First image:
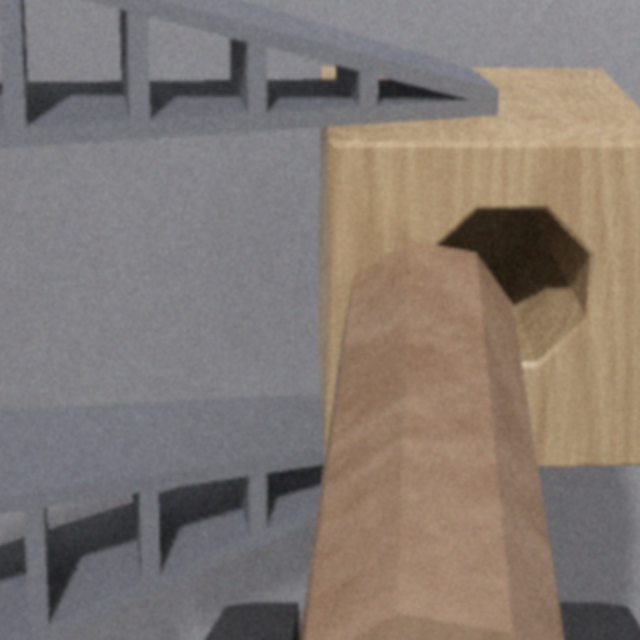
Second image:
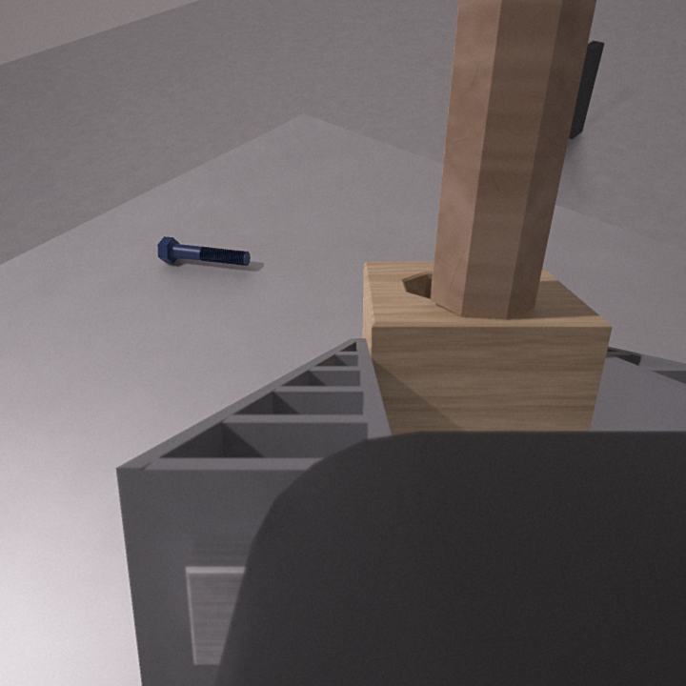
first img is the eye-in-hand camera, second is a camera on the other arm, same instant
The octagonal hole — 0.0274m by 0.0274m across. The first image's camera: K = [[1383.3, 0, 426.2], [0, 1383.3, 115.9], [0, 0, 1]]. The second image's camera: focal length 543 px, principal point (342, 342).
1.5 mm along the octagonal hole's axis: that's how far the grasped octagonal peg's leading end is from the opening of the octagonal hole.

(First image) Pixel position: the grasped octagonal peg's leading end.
(427, 320)
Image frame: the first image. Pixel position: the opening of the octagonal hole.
(508, 288)
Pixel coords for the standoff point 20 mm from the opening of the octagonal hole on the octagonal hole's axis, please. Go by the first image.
(528, 337)
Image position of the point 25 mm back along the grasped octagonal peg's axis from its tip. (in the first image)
(427, 389)
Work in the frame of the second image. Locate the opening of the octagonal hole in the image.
(452, 285)
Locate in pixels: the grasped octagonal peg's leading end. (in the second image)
(480, 295)
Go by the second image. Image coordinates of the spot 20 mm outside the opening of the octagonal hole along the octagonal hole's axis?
(458, 217)
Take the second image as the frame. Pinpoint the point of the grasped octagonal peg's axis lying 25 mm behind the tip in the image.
(493, 204)
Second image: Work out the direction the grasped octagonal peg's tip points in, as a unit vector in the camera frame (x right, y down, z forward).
[-0.01, 0.87, 0.50]
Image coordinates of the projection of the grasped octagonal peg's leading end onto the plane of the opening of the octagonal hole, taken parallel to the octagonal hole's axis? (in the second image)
(480, 301)
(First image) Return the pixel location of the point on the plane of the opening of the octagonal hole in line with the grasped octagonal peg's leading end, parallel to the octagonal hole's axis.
(426, 317)
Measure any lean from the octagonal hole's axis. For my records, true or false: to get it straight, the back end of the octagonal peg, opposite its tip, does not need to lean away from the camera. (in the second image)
False
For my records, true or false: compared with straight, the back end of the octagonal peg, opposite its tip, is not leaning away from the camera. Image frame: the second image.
True
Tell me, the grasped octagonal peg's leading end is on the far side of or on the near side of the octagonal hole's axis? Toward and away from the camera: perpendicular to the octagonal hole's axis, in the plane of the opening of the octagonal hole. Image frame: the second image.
Near side
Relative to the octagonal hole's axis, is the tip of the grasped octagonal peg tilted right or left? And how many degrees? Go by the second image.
2 degrees left
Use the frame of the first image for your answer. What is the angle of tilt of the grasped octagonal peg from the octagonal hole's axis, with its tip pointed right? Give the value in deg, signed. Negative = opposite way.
5
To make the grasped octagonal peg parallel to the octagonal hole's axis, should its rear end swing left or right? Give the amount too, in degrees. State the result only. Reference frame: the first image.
5 degrees right
